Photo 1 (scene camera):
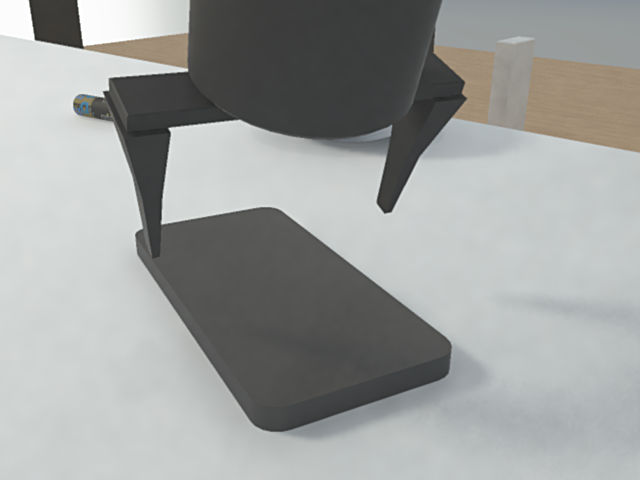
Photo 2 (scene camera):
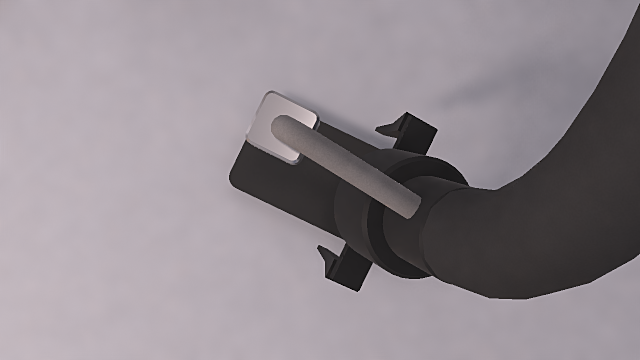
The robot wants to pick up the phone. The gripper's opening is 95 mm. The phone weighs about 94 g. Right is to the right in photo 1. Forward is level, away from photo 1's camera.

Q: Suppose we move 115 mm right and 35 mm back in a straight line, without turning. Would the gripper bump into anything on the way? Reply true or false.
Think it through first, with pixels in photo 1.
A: Path of the gripper's tip: (276, 228) to (604, 270)
Height above the table: 37 mm to 37 mm
Nothing is in the way.
Answer: false
